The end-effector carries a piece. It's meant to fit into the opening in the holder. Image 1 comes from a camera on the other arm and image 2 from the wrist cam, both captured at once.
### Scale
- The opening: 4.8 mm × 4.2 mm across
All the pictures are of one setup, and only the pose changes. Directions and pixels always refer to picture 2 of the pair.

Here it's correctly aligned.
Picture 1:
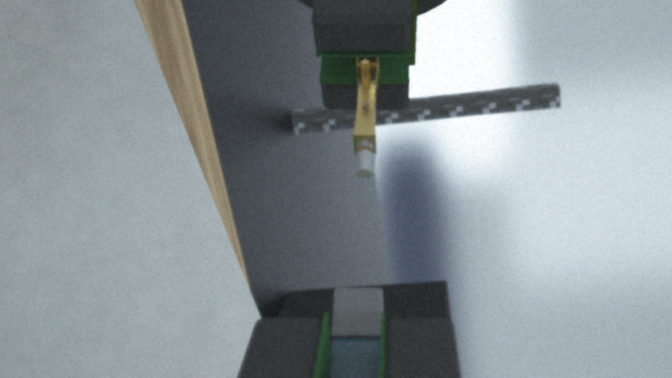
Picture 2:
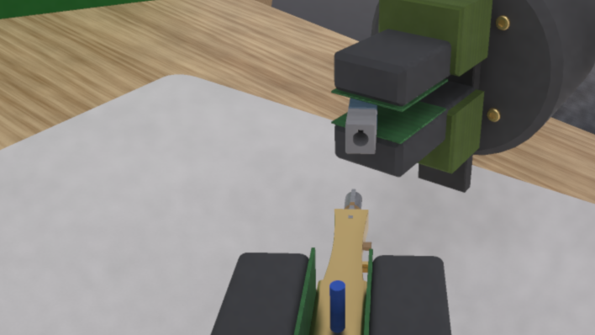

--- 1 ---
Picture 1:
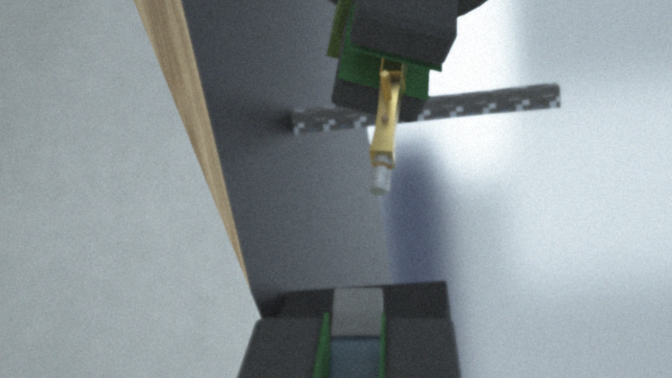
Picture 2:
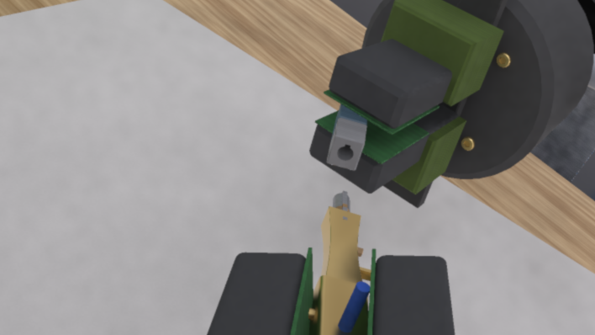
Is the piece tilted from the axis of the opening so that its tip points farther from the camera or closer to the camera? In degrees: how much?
5° farther
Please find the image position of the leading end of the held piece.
(341,199)

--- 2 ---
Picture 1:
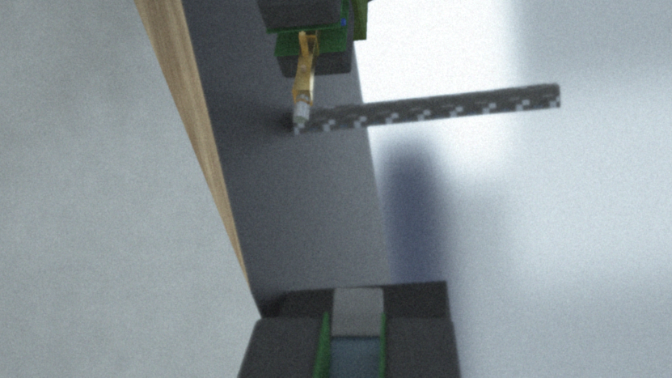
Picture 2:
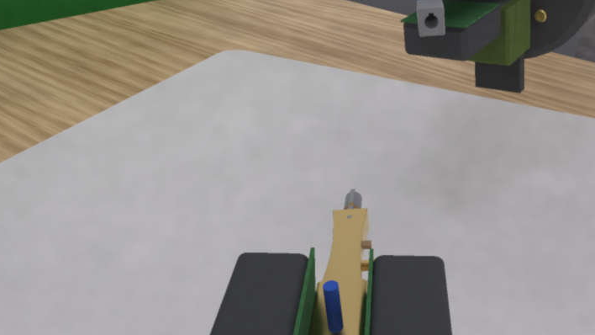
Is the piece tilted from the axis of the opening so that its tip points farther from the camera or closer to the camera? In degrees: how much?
0°
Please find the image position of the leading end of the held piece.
(353,198)

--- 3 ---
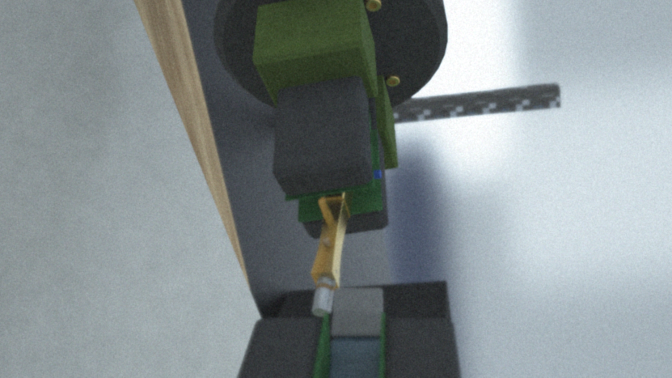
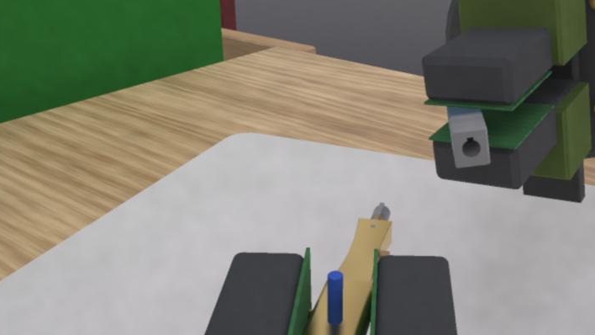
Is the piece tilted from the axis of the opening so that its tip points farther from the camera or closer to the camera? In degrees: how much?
3° farther
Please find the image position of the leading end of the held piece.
(382,212)
